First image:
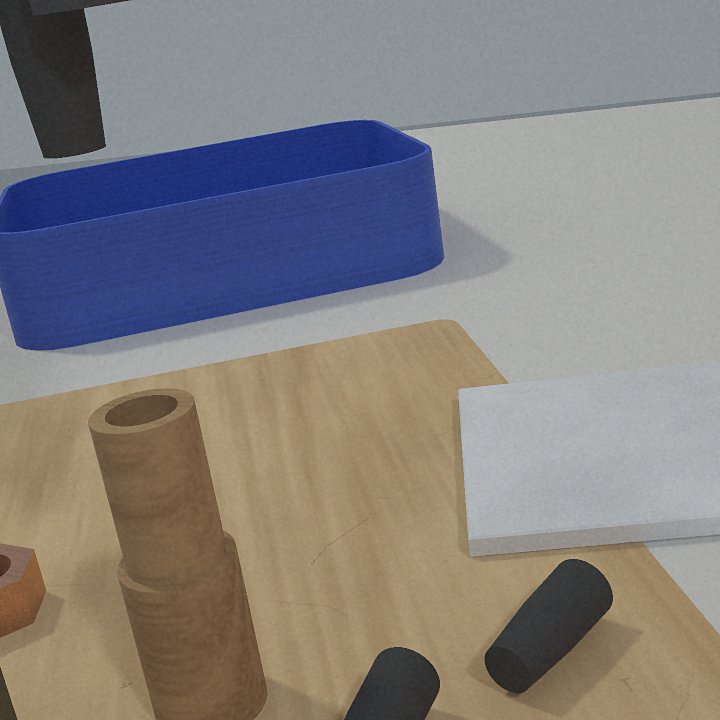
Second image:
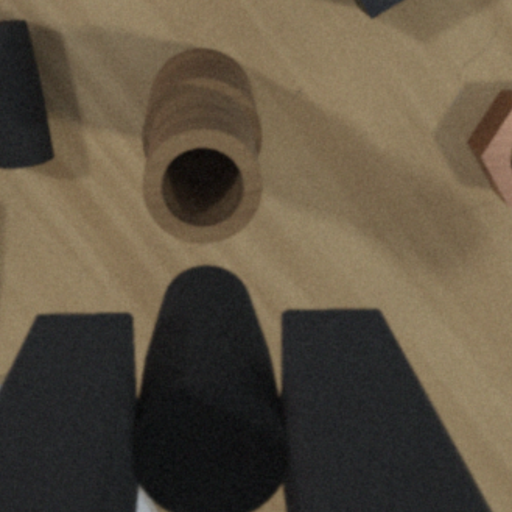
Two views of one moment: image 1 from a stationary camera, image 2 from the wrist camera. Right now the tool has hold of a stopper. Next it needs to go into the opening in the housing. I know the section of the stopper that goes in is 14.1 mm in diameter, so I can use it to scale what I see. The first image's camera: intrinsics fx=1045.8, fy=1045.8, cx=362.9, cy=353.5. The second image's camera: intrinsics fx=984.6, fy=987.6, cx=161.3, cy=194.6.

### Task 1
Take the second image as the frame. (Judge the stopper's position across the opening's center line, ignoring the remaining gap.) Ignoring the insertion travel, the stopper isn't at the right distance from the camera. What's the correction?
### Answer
Move it farther from the camera.

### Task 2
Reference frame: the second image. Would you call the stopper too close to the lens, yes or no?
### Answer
Yes

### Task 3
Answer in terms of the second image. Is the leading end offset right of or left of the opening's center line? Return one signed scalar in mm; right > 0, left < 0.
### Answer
0

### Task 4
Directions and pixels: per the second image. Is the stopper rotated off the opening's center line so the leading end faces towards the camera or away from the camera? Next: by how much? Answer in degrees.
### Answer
0.0°

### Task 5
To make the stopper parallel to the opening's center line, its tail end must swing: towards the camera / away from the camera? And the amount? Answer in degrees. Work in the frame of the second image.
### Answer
0.0°

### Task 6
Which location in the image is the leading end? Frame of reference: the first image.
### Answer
(74, 151)

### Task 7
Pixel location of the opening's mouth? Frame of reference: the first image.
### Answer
(141, 410)

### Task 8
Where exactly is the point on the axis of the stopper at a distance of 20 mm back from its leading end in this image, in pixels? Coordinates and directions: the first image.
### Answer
(47, 37)

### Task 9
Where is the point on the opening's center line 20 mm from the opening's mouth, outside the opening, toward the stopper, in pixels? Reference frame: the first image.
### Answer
(118, 315)

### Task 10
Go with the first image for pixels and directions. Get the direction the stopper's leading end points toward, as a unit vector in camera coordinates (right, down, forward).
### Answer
[0.14, 0.92, 0.36]

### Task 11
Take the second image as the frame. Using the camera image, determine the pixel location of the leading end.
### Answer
(206, 306)

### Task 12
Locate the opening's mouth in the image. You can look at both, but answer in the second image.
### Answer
(202, 187)

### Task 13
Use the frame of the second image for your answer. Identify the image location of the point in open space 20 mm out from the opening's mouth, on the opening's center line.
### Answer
(202, 226)

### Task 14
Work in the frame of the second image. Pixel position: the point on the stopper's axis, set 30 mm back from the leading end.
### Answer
(209, 435)

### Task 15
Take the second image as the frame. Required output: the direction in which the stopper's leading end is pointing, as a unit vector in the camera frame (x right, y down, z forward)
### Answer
[0.03, -0.31, 0.95]

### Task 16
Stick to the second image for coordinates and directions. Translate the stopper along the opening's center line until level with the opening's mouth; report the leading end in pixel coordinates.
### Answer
(204, 183)

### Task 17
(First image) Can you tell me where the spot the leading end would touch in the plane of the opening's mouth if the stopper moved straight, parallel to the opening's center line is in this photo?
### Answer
(137, 411)

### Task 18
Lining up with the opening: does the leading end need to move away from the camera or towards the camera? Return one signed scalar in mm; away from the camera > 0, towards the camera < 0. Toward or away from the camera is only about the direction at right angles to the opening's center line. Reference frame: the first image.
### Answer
0
